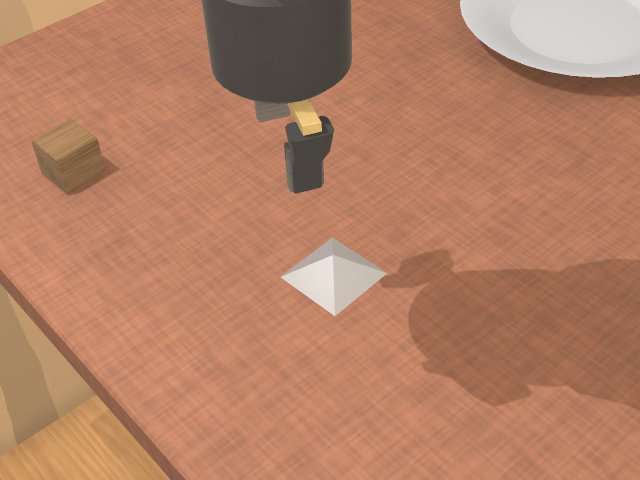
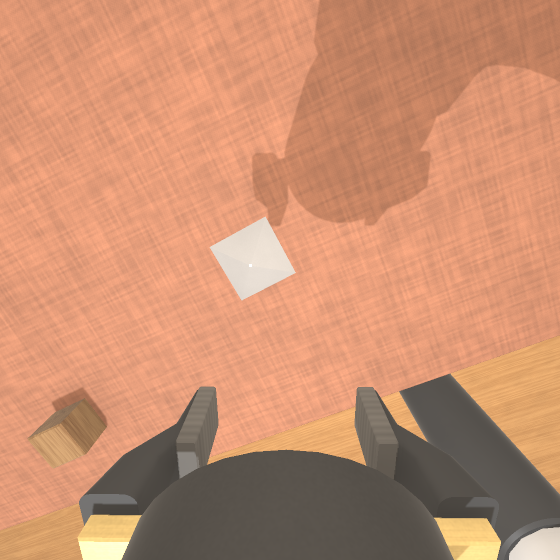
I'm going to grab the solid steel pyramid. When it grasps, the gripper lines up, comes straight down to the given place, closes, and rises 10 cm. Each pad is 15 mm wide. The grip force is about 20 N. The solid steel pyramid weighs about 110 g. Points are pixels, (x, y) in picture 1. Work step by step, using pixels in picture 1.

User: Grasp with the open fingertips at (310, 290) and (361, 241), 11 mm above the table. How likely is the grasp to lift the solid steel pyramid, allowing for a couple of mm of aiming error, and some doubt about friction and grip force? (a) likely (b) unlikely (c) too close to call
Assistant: Way in: clear.
The fingers overlap it by 7 mm from their tips.
They meet a corner or a slope.
That's too steep for friction to hold.
Answer: b
